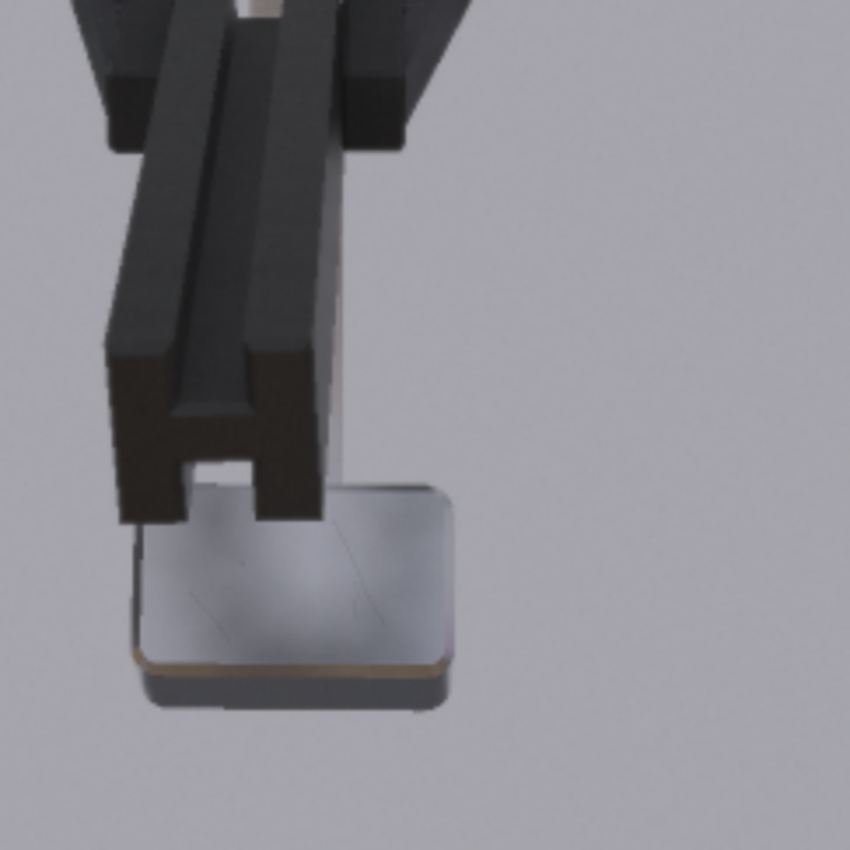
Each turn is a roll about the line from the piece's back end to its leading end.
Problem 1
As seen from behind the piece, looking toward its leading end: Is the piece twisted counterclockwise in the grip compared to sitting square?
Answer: No
